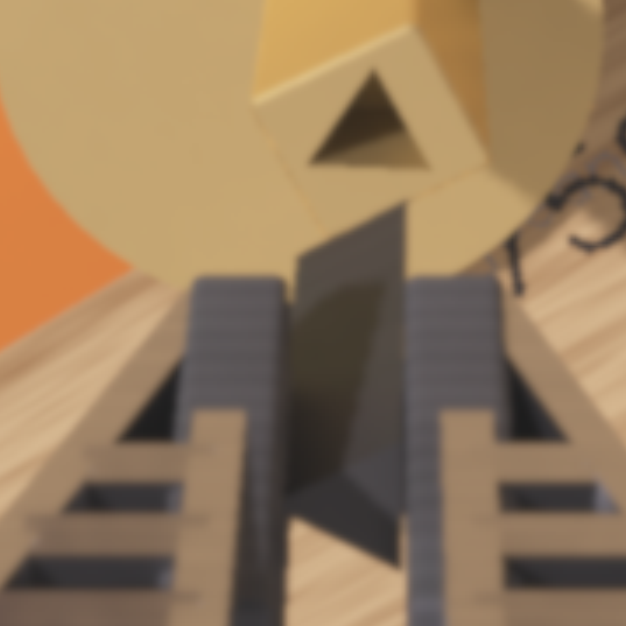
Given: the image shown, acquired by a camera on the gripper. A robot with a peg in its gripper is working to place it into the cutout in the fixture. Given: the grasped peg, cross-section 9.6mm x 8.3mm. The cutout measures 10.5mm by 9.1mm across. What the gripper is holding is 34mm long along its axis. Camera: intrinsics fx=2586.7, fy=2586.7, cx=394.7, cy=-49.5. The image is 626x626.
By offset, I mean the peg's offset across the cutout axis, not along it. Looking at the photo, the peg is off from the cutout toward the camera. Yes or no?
No

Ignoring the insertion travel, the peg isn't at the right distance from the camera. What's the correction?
Bring it closer to the camera.

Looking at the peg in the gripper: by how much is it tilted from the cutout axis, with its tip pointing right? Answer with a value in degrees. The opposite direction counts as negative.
+1

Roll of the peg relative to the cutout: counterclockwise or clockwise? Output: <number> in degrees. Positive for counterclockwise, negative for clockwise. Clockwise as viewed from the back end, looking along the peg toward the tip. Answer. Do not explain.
-27

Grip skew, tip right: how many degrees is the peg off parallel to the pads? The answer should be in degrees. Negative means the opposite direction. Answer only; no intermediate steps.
+1

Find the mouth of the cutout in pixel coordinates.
(370, 134)

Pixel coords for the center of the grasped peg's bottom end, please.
(370, 255)

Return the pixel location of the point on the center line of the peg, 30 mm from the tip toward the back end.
(359, 473)

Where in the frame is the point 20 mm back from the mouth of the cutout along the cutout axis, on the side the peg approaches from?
(367, 240)

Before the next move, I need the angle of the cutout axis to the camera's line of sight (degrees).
23 degrees

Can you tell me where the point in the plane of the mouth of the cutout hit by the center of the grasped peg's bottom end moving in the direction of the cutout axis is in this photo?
(374, 141)

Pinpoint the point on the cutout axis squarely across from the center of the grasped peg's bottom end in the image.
(367, 248)
